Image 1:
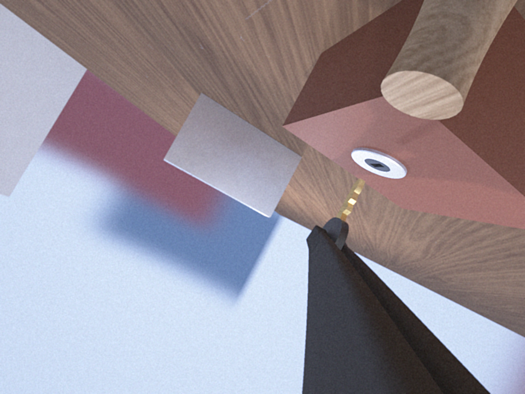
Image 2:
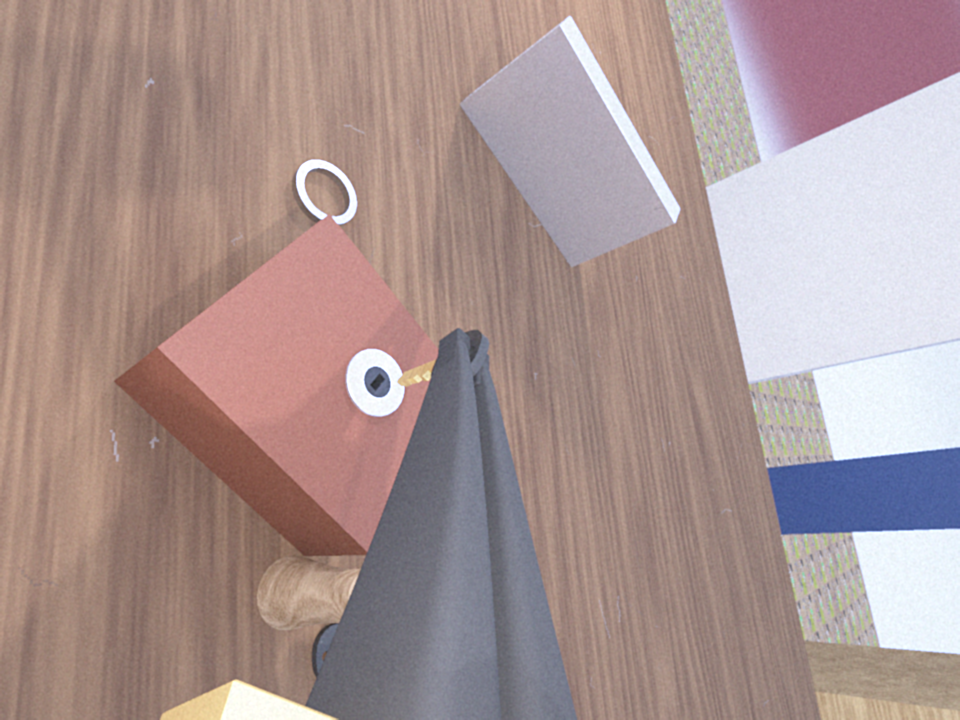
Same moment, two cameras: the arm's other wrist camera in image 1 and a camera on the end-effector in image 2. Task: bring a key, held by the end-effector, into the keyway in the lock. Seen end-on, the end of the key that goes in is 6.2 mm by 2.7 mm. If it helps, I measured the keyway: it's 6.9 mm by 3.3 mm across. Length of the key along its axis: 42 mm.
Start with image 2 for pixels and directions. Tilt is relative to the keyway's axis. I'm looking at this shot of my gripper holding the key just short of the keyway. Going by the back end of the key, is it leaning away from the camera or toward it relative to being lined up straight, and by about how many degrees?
Away from the camera, 2°

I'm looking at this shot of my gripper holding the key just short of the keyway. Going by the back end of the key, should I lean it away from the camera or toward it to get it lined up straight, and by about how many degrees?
Toward the camera, 2°

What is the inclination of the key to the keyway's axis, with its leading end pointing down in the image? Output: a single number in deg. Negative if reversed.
1

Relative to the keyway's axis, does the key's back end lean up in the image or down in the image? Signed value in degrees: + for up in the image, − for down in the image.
1

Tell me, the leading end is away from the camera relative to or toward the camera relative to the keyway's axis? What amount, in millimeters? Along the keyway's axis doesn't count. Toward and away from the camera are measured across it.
Away, 2 mm

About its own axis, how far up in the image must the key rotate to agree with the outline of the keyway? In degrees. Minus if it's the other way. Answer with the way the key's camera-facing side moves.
12

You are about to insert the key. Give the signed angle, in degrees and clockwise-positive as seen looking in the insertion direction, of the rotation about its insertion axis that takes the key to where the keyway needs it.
+12°
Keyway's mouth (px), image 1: (377, 165)
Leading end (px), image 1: (362, 179)
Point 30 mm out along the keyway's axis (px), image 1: (347, 223)
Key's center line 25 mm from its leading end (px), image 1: (335, 229)
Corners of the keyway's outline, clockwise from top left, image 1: (369, 163), (379, 163), (385, 167), (374, 167)
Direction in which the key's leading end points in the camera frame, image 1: [0.48, -0.88, 0.04]
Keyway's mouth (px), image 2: (377, 382)
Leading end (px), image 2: (399, 382)
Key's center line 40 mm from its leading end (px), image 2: (479, 351)
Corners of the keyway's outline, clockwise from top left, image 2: (379, 372), (385, 379), (375, 391), (369, 384)
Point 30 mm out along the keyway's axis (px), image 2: (430, 362)
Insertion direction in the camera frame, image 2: [-0.71, 0.24, 0.67]
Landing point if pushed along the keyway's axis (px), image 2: (383, 388)
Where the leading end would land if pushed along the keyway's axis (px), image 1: (371, 161)
